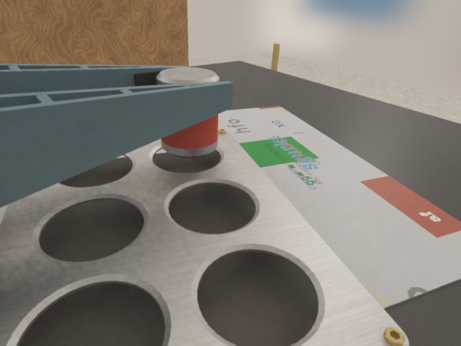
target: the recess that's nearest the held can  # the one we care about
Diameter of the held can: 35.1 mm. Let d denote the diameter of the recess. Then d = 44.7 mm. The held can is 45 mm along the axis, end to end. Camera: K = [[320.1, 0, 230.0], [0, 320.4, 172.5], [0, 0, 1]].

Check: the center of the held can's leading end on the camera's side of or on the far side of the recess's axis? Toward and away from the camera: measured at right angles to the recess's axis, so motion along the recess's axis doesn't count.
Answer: Camera's side
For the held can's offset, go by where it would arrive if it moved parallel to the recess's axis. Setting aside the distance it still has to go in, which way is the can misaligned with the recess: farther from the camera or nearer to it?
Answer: Nearer
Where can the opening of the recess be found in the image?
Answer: (187, 154)
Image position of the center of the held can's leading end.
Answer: (189, 146)
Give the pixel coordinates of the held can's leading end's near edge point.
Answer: (190, 157)
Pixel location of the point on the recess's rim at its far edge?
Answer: (186, 140)
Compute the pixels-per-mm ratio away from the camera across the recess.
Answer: 0.7
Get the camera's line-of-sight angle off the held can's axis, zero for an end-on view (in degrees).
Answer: 65°
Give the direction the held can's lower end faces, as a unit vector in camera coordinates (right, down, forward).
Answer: [-0.04, 0.86, 0.50]
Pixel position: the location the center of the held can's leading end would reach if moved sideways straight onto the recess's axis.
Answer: (186, 143)
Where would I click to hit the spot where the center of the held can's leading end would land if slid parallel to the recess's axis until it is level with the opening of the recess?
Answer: (190, 157)
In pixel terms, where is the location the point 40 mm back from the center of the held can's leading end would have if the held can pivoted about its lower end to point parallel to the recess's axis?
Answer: (188, 82)
